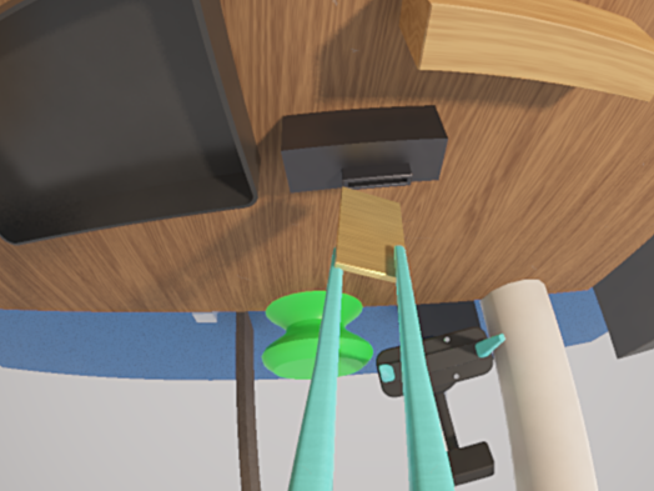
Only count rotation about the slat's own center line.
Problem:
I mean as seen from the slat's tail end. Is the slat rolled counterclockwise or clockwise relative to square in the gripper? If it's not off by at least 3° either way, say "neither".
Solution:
clockwise

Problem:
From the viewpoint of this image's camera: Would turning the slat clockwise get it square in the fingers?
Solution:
no

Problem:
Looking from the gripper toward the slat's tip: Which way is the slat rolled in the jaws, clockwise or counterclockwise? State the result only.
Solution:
clockwise
